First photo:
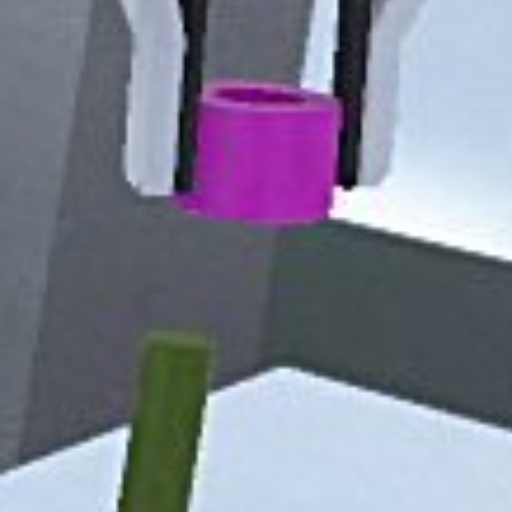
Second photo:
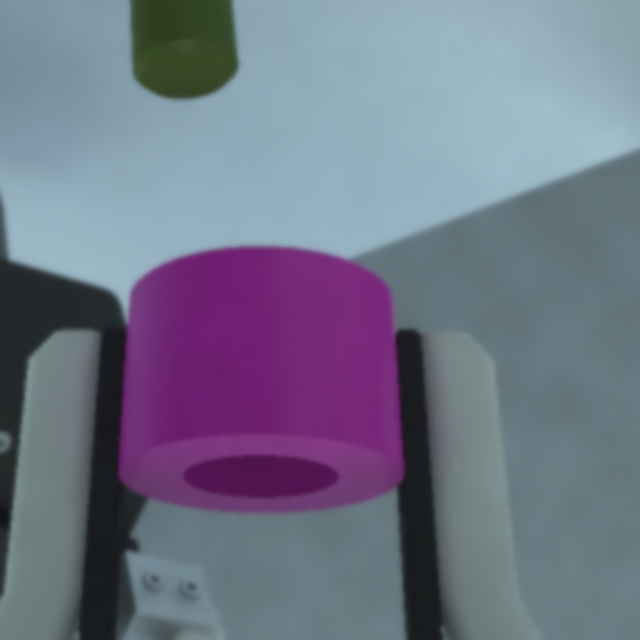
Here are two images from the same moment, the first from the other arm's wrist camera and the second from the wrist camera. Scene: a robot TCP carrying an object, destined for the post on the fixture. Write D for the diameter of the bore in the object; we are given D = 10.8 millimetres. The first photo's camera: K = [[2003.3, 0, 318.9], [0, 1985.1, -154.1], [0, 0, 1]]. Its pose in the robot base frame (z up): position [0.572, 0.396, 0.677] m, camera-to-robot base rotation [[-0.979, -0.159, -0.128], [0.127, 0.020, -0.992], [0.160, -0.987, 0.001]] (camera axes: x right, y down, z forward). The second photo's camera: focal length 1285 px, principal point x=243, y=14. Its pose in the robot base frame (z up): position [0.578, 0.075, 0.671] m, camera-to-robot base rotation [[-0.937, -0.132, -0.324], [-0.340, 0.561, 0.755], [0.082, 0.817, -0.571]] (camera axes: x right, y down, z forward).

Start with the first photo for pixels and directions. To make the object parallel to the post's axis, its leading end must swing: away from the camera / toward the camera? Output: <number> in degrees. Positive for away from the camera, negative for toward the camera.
-2
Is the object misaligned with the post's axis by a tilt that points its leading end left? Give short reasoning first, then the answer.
Leading end at x=250, y=203
10 mm back along its center line: x=257, y=121
If it were straight, that would be at x=264, y=121
The difference has a component of 6.7 px left
At about 8.4 px/mm, that's 6.7 / 8.4 = 0.8 mm
Its rear end leans asin(0.8 / 10) = 5° that way, so its leading end points right
Final answer: no
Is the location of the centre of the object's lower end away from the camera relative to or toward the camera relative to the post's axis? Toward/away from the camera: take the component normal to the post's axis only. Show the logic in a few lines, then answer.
The first photo: leading end at x=250, y=203, post at x=180, y=338
The second photo: leading end at x=260, y=299, post at x=186, y=76
Let g be the gap along the axis, d the offset away from the first photo's camera, and s the offset to the right in the first photo
s ≈ 5.7 mm
In the first photo it looks 16.8 mm out along the axis: 0.97 g + 0.25 d = 16.8
In the second photo it looks 17.0 mm out along the axis: 0.85 g - 0.48 d + 0.24 s = 17.0
Solving: g = 17.7 mm, d = -1.3 mm
Final answer: toward
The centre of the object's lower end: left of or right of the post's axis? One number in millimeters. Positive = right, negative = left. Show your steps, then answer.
Leading end at x=250, y=203, post at x=180, y=338
Gap along the axis ≈ 17.7 mm
Pushed straight on, it lands at x=227, y=349
Its miss has a component of 47.4 px right
Scale that way ≈ 8.37 px/mm
Offset = 47.4 / 8.37 = 5.7 mm
Final answer: 5.7
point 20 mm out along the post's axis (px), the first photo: x=207, y=175
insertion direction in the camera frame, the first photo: [-0.16, 0.99, 0.00]
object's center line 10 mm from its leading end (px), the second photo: x=260, y=434
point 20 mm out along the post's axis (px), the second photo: x=202, y=313
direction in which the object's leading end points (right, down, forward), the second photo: [0.01, -0.82, 0.57]
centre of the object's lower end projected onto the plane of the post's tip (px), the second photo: x=241, y=97
